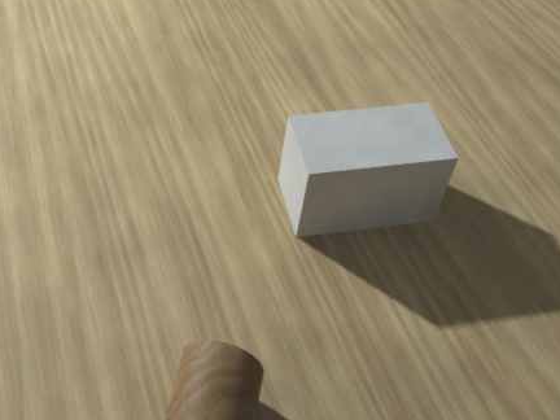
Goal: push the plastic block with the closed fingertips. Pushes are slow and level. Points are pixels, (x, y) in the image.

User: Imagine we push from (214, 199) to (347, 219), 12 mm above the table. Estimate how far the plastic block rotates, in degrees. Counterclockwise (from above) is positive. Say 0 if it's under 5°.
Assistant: 29
